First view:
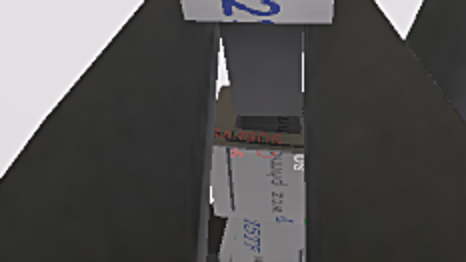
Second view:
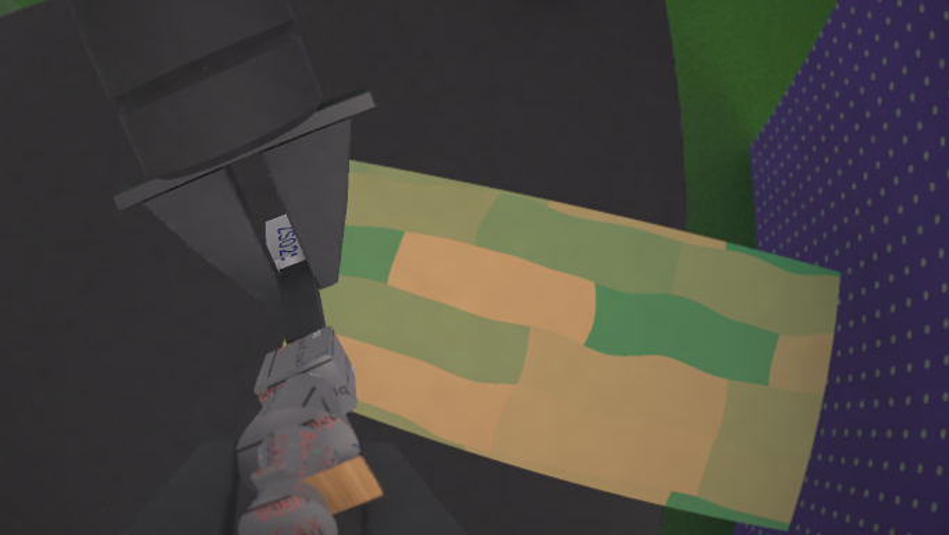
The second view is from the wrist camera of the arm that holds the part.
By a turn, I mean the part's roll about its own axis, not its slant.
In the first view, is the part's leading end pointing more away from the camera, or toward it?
toward

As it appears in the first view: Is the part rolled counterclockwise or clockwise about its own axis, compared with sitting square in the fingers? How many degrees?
clockwise, 27 degrees

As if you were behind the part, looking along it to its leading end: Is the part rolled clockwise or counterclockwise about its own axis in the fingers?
counterclockwise

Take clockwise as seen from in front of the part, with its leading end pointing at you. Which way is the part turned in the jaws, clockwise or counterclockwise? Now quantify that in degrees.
clockwise, 27 degrees
